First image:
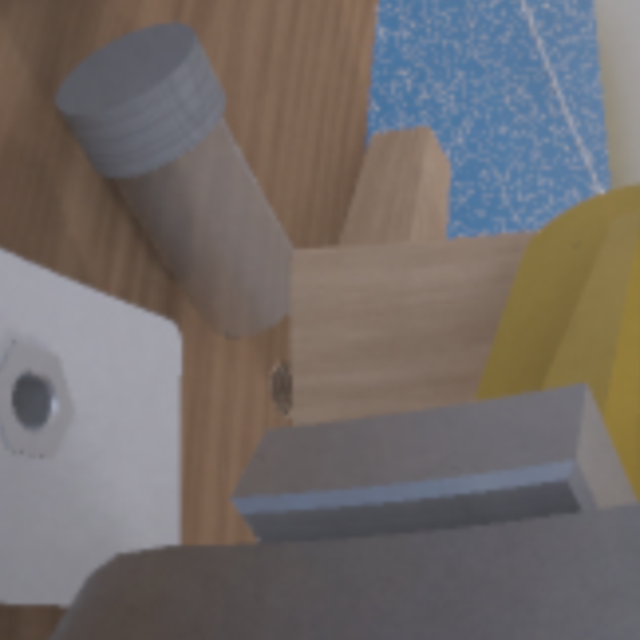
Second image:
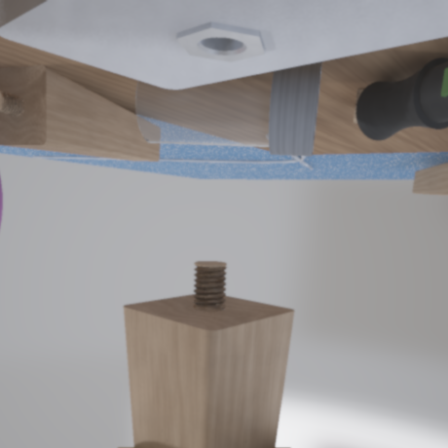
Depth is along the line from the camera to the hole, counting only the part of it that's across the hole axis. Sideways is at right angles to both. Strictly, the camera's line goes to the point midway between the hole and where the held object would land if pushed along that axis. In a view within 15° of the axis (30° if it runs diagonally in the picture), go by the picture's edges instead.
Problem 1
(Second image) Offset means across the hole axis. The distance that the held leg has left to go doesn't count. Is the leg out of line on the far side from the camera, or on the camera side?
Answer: On the far side from the camera, 2.1 mm.
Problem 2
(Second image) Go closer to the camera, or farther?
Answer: Closer.
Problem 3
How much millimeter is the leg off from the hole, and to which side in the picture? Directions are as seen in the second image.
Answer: 0.7 mm to the right
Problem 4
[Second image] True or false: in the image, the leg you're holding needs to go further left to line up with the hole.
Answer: True
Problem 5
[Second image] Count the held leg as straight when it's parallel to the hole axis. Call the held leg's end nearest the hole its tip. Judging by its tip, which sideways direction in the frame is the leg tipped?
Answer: Left
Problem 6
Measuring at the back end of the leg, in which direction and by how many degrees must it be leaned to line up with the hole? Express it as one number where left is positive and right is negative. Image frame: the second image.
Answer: +2.1°
